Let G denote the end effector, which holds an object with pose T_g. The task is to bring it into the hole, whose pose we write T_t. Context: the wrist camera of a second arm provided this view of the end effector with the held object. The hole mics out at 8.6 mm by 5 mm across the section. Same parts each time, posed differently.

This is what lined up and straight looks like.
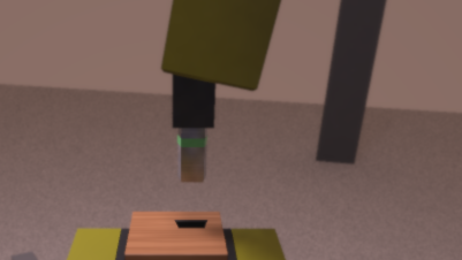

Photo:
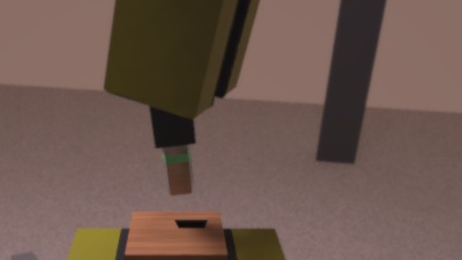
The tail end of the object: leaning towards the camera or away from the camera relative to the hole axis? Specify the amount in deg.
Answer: Towards, 7°

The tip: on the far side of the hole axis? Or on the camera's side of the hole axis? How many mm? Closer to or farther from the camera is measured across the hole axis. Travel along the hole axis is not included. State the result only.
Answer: Far side, 2.4 mm
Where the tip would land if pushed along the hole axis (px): (180, 220)

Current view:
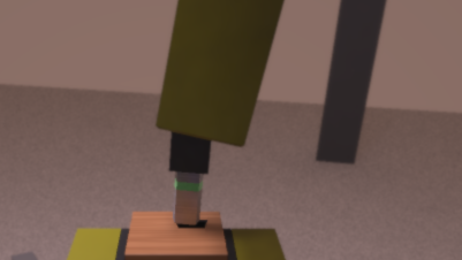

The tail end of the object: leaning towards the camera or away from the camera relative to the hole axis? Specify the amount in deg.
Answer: Away, 7°

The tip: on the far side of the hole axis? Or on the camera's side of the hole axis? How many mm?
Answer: Camera's side, 0.1 mm
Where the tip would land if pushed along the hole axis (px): (185, 224)

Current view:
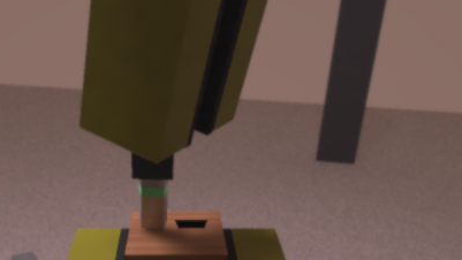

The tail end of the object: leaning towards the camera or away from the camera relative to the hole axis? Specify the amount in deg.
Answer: Towards, 3°

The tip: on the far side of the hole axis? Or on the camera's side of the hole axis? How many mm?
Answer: Camera's side, 3.3 mm
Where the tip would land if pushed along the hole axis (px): (152, 229)

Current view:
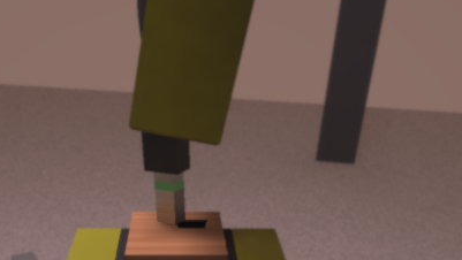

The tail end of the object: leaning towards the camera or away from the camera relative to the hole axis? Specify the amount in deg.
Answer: Away, 3°

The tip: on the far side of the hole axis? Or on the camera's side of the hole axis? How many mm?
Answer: 0.0 mm
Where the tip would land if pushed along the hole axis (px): (170, 223)

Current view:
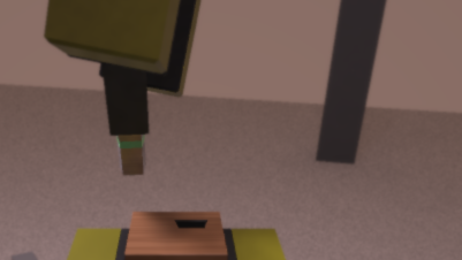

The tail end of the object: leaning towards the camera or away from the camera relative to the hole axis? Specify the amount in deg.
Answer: Towards, 20°

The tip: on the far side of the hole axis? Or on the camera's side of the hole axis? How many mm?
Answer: Far side, 12.3 mm
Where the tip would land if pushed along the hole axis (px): (134, 207)

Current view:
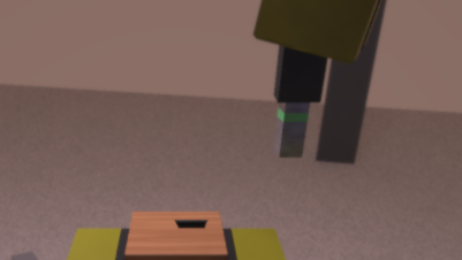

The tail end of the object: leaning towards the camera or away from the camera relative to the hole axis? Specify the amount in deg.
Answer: Towards, 5°

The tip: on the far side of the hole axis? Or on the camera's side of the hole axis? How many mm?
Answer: Far side, 4.6 mm
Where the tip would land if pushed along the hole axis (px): (281, 221)

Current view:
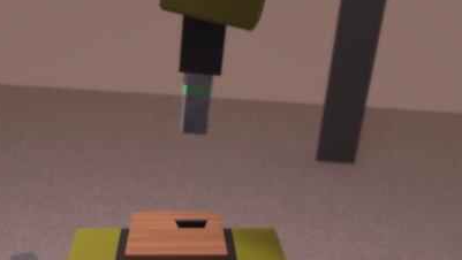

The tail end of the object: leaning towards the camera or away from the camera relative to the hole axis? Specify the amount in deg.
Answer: Away, 7°

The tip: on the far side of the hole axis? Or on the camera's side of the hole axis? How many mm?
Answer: Far side, 3.7 mm
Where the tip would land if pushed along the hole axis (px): (192, 218)
